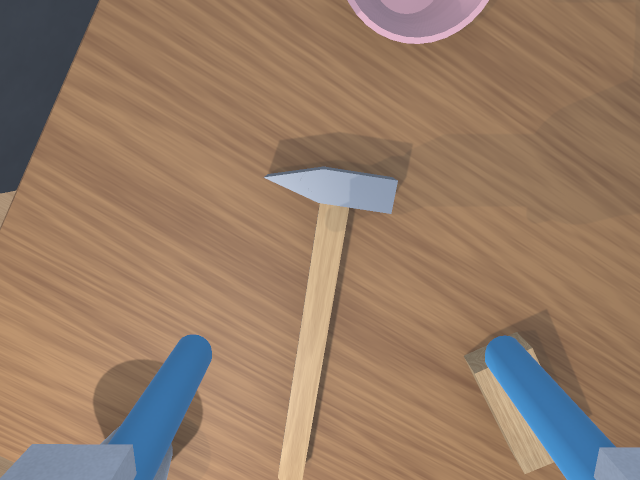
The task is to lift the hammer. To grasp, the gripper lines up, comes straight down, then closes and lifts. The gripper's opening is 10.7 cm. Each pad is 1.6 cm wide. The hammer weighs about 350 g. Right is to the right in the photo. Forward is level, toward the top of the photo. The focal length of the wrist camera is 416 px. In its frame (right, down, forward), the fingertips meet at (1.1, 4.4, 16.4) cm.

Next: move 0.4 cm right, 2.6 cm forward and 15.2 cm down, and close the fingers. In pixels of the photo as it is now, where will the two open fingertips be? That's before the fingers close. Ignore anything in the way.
(268, 214) and (415, 214)

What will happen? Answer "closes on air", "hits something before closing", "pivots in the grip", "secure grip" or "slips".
secure grip

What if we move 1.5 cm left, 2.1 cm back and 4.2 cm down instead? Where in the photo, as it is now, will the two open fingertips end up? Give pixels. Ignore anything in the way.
(207, 346) and (419, 347)

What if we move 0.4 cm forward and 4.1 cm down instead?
(233, 302) and (453, 302)
